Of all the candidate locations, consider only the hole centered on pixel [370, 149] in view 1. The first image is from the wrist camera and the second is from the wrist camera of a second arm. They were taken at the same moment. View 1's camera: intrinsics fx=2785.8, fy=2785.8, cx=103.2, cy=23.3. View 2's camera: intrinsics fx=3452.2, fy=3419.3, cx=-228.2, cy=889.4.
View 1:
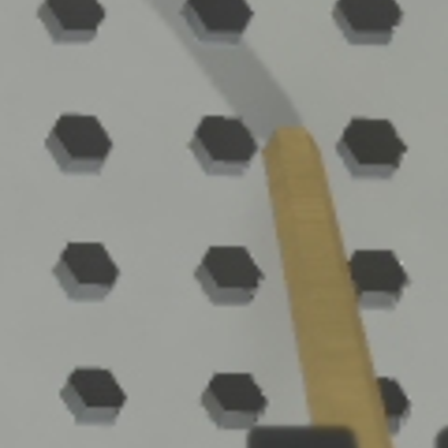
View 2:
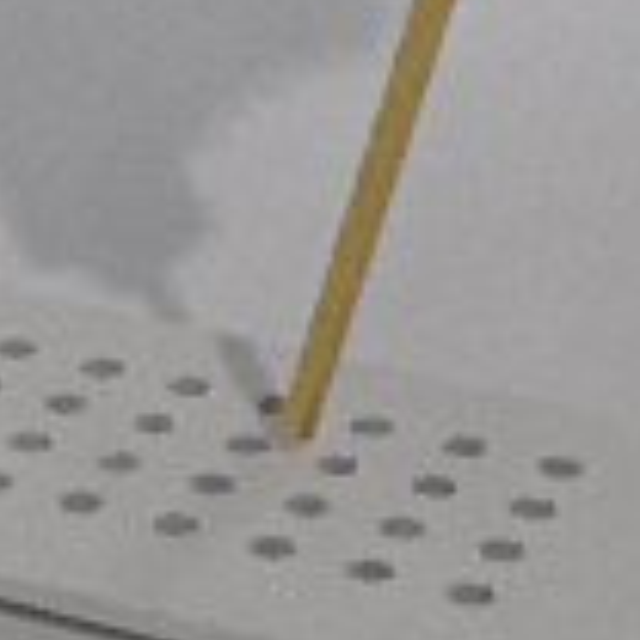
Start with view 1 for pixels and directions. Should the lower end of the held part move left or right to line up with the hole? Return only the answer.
right
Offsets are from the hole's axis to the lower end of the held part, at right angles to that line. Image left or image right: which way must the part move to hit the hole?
Image right
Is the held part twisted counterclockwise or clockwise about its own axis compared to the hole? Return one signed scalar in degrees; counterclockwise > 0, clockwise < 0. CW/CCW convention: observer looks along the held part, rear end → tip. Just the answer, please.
-3
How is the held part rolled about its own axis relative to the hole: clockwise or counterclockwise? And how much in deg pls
clockwise, 3°
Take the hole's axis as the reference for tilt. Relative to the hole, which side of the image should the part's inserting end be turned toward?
Right
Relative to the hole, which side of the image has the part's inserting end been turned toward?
Left
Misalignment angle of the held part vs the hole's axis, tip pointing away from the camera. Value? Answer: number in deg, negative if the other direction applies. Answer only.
5
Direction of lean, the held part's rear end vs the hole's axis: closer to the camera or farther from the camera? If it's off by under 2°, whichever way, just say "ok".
closer
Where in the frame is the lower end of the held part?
(290, 149)
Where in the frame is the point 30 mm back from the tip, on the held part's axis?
(333, 352)
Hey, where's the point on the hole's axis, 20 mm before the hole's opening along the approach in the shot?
(324, 279)
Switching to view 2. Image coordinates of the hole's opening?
(338, 464)
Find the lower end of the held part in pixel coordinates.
(294, 434)
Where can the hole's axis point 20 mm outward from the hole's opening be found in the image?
(358, 245)
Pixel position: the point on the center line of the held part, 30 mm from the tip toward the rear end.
(396, 117)
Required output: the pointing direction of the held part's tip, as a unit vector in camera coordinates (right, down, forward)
[-0.17, 0.75, 0.64]
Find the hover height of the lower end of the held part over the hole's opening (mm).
2 mm
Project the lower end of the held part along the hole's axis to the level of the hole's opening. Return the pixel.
(293, 451)
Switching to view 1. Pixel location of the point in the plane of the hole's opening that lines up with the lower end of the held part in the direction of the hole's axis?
(294, 140)
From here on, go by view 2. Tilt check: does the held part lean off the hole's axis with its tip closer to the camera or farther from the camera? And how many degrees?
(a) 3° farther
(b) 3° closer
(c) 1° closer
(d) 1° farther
a
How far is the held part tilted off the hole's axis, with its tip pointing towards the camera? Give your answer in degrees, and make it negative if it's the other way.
-3
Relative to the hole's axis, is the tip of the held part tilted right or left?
left
